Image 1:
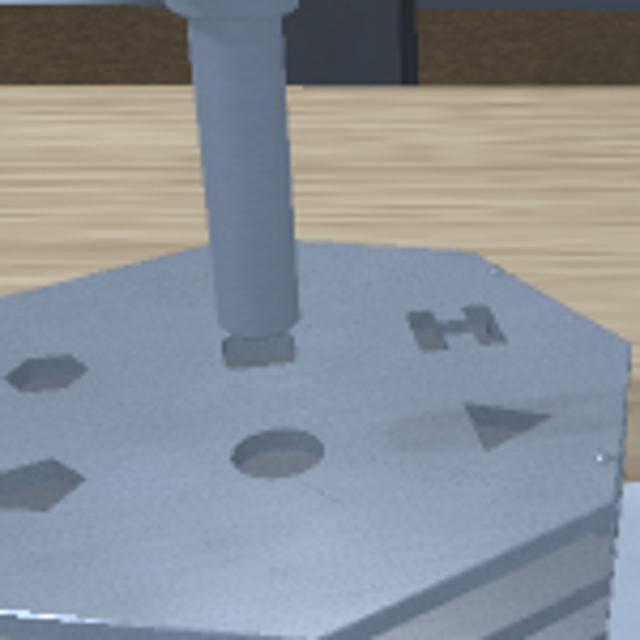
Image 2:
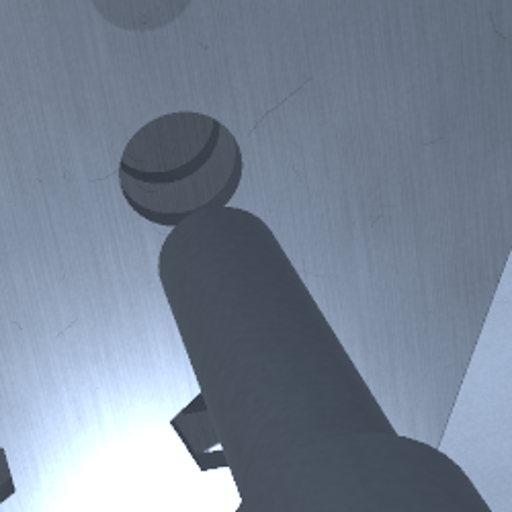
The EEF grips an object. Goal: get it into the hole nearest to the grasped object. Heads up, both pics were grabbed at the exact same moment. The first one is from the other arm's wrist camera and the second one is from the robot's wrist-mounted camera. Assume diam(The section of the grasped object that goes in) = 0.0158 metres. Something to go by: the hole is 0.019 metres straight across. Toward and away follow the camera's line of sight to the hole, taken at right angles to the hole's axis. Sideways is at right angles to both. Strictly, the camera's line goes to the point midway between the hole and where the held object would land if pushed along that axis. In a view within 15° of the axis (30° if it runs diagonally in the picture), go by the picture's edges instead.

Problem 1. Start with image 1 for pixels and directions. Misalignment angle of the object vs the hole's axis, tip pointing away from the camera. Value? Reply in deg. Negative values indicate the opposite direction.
+1
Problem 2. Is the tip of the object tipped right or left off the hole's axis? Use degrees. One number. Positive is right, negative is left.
-1
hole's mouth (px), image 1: [278, 453]
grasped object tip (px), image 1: [259, 322]
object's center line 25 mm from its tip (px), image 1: [249, 202]
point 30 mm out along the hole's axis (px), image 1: [264, 324]
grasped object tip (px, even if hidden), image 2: [216, 259]
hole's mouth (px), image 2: [180, 170]
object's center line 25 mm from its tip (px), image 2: [259, 347]
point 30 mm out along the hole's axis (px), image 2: [216, 251]
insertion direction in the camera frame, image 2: [0.02, -0.41, 0.91]
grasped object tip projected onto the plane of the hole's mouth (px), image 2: [179, 176]
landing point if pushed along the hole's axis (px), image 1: [273, 453]
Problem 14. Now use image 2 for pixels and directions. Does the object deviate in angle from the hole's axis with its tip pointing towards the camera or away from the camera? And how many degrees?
1° away
